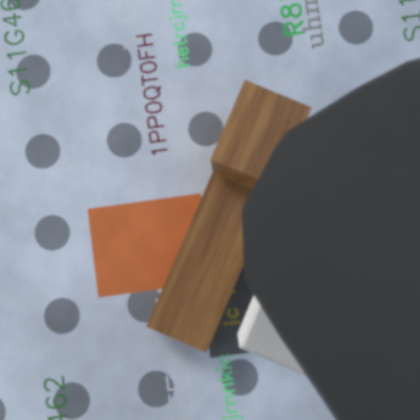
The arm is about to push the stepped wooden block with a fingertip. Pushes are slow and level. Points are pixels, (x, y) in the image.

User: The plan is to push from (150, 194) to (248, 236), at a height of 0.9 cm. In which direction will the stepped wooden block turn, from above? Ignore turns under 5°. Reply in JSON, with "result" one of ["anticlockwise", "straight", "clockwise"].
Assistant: {"result": "anticlockwise"}
